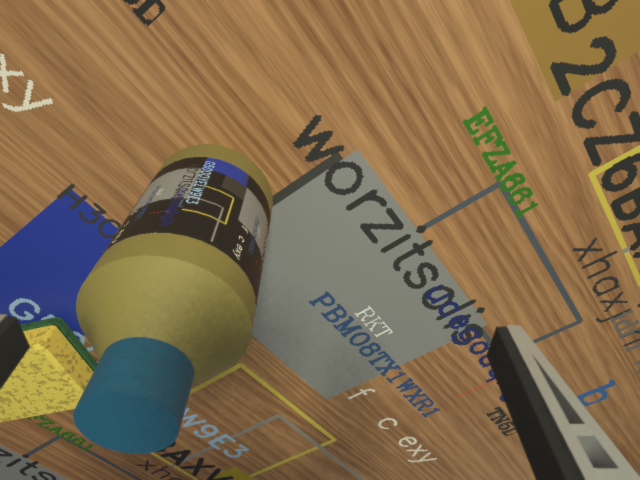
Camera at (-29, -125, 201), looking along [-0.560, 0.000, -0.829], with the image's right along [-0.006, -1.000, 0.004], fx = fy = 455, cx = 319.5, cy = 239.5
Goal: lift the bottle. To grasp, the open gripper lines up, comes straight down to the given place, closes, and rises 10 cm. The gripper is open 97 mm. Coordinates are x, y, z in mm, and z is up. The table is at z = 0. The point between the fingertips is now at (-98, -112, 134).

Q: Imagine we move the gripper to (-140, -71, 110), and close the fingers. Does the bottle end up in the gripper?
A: Yes.

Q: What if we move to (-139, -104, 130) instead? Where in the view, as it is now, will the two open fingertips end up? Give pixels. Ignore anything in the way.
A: (59, 432) and (426, 438)
